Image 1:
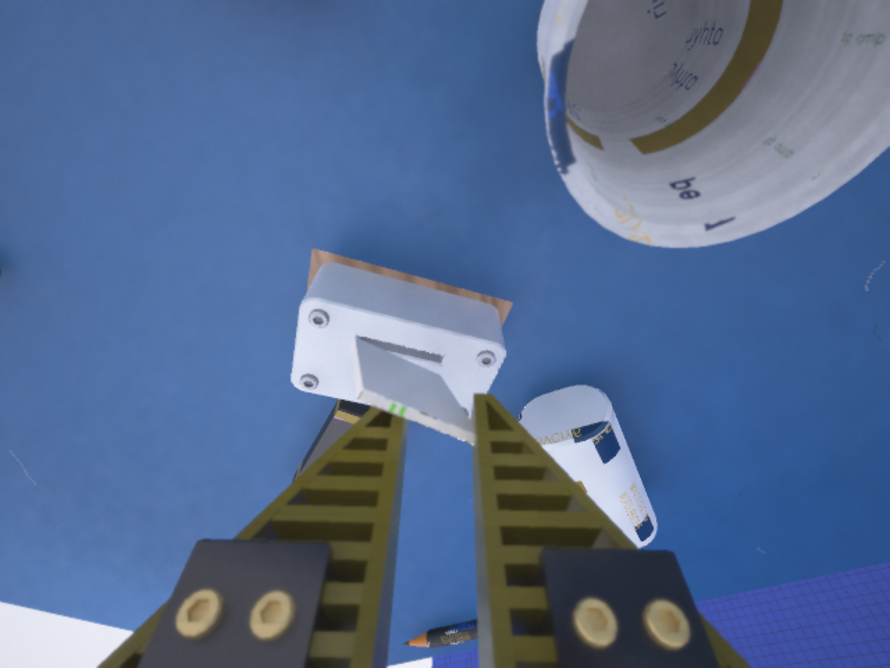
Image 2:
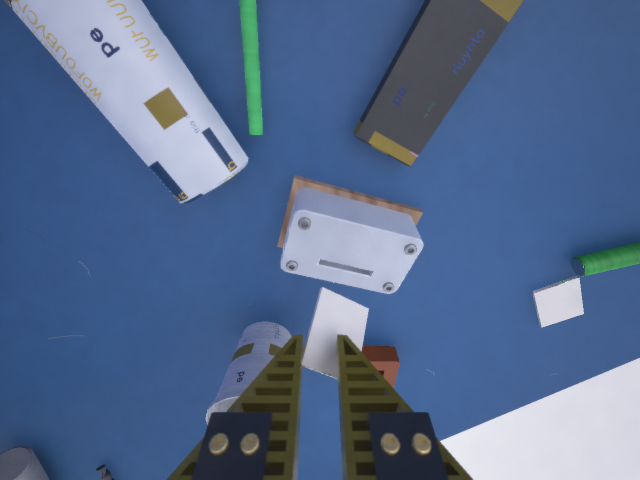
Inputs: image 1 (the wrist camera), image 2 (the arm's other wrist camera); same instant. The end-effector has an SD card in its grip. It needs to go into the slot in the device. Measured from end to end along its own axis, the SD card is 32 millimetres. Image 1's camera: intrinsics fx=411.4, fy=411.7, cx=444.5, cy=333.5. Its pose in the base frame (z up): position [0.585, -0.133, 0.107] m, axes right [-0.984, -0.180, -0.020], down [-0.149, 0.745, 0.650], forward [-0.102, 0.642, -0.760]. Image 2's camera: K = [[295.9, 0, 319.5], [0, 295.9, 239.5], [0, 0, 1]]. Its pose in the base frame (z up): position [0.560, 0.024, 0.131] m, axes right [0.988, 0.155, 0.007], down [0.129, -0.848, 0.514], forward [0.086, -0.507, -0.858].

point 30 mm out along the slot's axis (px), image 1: (389, 434)
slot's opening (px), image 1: (400, 351)
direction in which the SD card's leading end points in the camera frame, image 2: [0.25, -0.80, 0.54]
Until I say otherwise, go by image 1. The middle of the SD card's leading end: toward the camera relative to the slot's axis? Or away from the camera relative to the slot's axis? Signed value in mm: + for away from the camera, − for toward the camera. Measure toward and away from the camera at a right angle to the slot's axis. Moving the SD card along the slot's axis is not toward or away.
-6.7
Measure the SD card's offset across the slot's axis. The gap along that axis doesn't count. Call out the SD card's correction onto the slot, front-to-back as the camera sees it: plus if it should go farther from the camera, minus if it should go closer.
+6.7 mm
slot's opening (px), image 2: (345, 268)
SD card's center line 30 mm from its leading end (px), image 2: (329, 369)
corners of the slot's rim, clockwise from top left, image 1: (357, 336), (444, 357), (441, 364), (355, 344)
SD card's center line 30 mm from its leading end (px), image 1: (420, 414)
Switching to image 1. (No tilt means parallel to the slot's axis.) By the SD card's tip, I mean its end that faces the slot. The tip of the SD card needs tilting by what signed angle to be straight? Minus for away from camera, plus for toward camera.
+22.1°
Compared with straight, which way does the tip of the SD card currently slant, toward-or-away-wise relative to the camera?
Away from the camera
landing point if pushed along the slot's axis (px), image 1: (401, 331)
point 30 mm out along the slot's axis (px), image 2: (349, 321)
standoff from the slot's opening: 12.1 mm
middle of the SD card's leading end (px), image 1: (397, 360)
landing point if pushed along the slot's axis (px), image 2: (343, 279)
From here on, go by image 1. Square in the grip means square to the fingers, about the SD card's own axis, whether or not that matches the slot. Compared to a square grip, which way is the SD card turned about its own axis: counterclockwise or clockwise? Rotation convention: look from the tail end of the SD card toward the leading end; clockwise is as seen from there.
clockwise
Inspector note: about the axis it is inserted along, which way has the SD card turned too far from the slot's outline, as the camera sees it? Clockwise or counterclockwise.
clockwise
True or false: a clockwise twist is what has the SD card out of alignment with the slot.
True
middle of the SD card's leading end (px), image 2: (345, 298)
